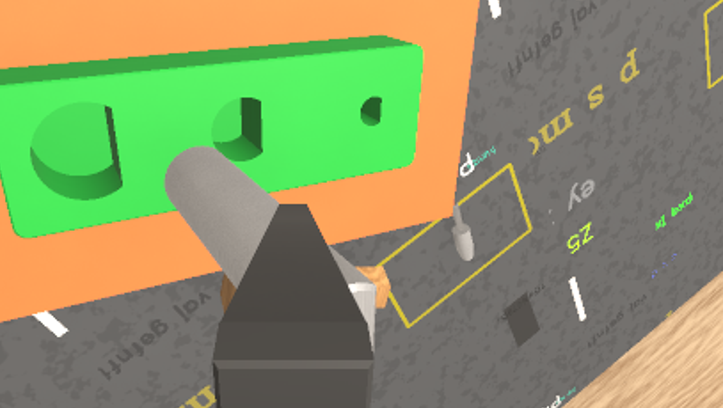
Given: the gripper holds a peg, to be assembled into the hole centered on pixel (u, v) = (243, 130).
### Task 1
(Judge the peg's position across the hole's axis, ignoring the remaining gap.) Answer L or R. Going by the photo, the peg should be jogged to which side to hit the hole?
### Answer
R
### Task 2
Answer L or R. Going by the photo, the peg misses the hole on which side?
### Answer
L
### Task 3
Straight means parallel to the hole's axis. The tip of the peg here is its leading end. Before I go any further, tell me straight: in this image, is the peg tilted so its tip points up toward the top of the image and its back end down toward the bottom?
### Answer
No
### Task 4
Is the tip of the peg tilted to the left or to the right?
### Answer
The tip is tilted to the left.
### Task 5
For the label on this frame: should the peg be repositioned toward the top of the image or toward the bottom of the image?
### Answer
Top
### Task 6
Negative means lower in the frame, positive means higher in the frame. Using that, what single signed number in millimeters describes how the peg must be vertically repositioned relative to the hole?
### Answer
+10.6 mm
